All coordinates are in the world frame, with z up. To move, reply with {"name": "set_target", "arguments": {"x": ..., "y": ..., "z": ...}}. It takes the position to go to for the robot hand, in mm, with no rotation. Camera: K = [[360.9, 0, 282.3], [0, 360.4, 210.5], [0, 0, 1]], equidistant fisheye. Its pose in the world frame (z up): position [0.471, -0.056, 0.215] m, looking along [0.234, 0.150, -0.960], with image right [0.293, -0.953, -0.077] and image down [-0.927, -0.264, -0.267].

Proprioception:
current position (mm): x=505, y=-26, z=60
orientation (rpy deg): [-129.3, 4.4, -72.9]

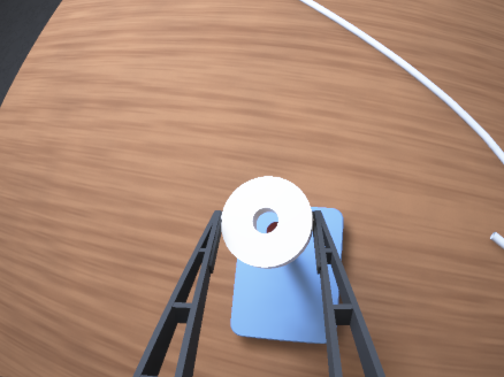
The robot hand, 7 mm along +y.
{"name": "set_target", "arguments": {"x": 505, "y": -19, "z": 60}}
